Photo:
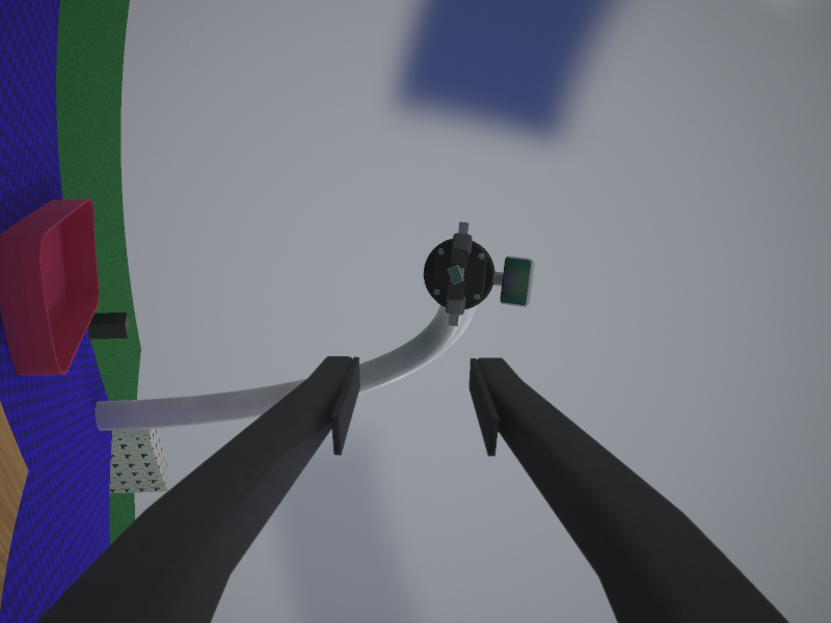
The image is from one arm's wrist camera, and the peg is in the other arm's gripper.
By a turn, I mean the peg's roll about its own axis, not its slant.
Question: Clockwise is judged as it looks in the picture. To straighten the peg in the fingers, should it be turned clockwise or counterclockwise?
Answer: clockwise
